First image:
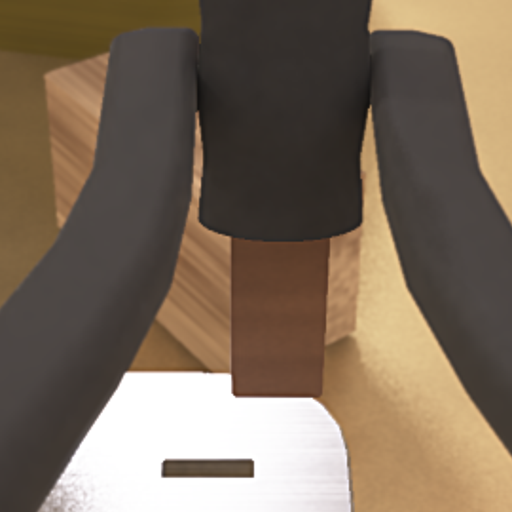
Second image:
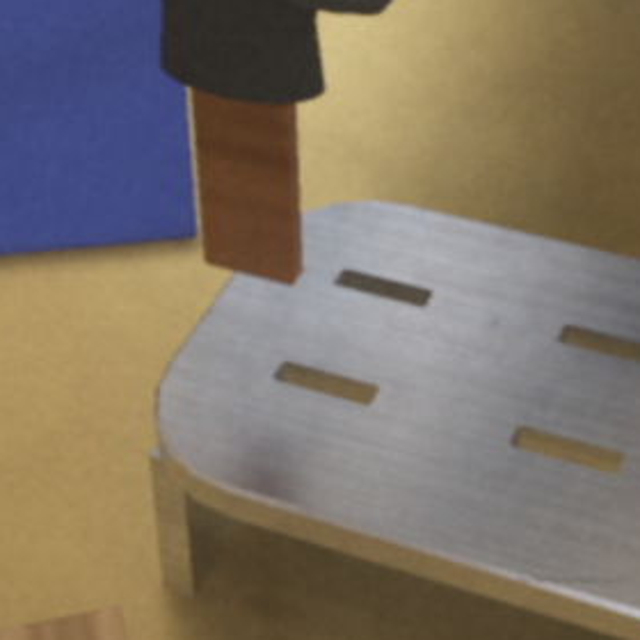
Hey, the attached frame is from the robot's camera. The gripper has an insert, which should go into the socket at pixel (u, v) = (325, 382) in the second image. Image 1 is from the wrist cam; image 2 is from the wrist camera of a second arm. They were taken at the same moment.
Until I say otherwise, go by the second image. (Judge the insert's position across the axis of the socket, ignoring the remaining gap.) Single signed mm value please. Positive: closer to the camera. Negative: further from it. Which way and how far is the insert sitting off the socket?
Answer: -3
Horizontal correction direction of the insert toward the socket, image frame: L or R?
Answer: R
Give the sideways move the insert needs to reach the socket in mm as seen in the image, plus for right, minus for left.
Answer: +6 mm
